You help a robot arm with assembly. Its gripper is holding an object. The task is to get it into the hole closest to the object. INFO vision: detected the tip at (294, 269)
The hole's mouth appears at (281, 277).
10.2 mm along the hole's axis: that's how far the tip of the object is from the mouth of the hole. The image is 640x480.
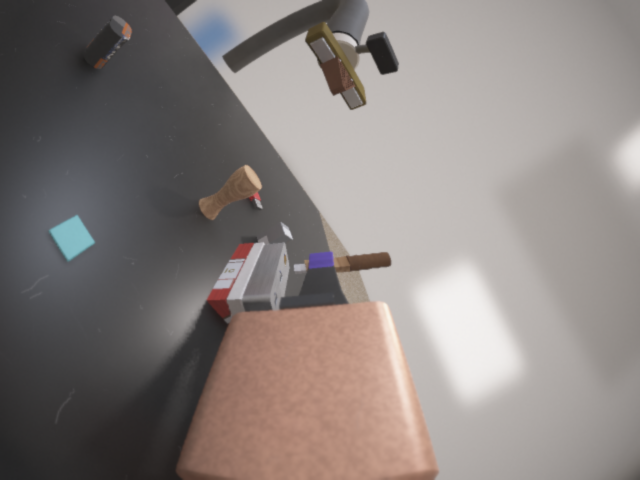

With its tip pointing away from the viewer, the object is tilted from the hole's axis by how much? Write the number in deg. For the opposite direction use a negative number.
-10

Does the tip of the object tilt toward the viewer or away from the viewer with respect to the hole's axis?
Toward

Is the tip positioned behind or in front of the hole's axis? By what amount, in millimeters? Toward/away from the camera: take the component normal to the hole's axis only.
Can't tell exactly from this view: somewhere between 11 mm in front and 5 mm behind. I'd look again from closer, or from another side.

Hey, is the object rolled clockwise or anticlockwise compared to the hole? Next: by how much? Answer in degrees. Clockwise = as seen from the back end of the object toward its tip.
Can't tell exactly from this view: probably between 11 degrees clockwise and 29 degrees anticlockwise. I'd look again from closer, or from another side.

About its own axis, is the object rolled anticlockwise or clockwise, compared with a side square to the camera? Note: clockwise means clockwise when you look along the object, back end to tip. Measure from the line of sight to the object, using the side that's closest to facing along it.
Anticlockwise

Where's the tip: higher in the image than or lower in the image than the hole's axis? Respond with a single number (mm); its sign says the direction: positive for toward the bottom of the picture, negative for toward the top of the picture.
-5

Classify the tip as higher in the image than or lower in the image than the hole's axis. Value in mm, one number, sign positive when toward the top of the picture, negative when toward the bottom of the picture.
5

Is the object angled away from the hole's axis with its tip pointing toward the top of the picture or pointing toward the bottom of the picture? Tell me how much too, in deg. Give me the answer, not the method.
0 degrees

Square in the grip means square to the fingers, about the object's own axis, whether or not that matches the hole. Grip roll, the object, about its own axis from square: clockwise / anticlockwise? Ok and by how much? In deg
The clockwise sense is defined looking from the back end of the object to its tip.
Unclear from this view: probably between 18 degrees clockwise and 22 degrees anticlockwise. I'd look again from closer, or from another side.

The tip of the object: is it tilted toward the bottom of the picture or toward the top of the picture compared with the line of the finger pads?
Up

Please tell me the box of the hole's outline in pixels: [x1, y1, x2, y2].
[279, 272, 282, 283]

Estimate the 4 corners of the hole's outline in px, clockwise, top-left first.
(281, 272), (282, 276), (280, 283), (279, 279)

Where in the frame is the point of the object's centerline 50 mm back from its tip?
(359, 262)

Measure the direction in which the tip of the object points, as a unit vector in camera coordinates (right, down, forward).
[-0.99, 0.09, -0.14]

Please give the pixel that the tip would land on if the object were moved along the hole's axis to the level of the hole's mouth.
(281, 270)

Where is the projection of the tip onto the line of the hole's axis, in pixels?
(294, 276)
